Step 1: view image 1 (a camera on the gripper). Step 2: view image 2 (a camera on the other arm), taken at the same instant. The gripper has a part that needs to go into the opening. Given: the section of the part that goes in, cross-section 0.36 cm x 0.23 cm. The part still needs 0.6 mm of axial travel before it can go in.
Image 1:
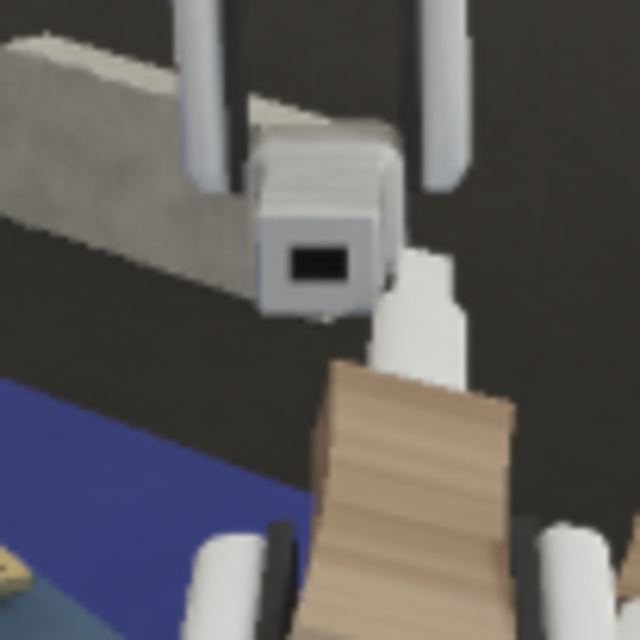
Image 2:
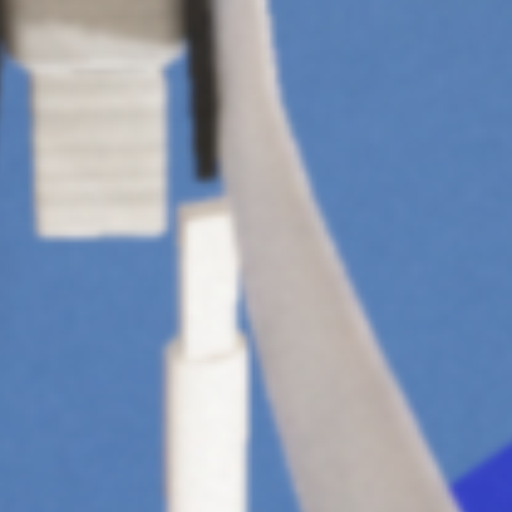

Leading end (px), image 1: (423, 266)
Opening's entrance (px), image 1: (318, 264)
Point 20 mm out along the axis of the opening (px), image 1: (305, 347)
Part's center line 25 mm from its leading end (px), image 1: (416, 376)
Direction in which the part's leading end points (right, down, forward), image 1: [-0.07, -0.34, 0.94]
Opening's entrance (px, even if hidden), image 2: (101, 207)
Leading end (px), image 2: (207, 209)
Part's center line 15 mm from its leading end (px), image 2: (206, 374)
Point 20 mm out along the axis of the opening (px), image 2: (109, 426)
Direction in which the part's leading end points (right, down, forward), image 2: [0.02, -0.88, -0.48]
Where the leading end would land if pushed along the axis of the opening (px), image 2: (207, 203)
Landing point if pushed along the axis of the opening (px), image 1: (423, 264)

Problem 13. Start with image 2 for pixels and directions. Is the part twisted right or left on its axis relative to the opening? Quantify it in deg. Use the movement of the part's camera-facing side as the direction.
Hard to tell from this view: somewhere between 11° left and 19° right. A closer look or another angle would help.

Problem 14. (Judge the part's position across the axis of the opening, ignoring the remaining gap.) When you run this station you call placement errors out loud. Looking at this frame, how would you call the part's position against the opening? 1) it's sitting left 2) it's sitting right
2

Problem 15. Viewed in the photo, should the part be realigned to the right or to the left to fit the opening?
Left

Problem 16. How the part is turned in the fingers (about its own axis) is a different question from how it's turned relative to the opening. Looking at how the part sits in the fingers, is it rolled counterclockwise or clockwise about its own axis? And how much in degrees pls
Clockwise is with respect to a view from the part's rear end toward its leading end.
Hard to tell from this view: probably between 40° clockwise and 10° clockwise. I'd look again from closer, or from another side.

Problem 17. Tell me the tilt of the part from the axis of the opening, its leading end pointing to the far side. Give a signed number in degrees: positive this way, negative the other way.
0

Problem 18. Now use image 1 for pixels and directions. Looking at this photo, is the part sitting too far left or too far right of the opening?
It's sitting too far right.

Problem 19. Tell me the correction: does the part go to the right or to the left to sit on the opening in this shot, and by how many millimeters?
To the left, 7.5 millimeters
